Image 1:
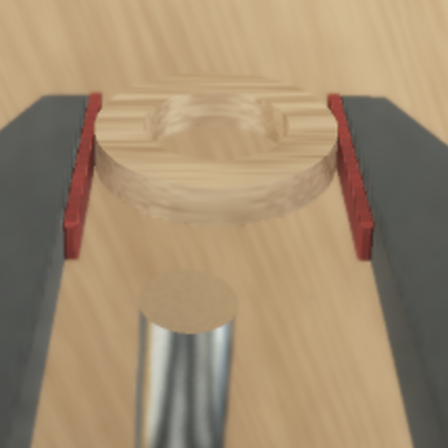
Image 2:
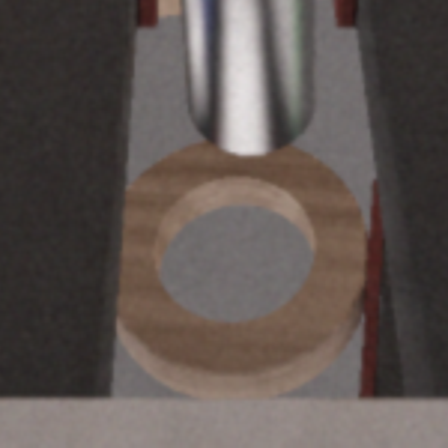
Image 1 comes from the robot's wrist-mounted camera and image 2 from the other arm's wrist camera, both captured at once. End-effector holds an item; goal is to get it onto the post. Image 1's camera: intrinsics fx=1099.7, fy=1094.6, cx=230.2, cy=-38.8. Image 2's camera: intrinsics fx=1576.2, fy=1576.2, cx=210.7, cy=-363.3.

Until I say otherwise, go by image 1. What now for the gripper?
Swing the item's back end 2.5 degrees right, pivoting on its leading end. Shift the item 2 mm left and 2 mm farther from the camera. Then slide it straight on.
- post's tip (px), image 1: x=188, y=300
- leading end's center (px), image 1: x=215, y=160
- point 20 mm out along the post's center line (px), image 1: x=197, y=158
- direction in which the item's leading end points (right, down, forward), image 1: [-0.02, 0.94, 0.34]
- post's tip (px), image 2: x=251, y=100
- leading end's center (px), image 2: x=234, y=246
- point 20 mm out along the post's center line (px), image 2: x=256, y=226
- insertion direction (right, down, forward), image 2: [-0.04, -0.82, -0.57]
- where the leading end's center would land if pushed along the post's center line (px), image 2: x=227, y=115
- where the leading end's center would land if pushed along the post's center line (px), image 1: x=205, y=311
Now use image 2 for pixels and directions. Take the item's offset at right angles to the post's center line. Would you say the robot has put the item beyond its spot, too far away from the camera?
No
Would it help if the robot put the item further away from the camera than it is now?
Yes
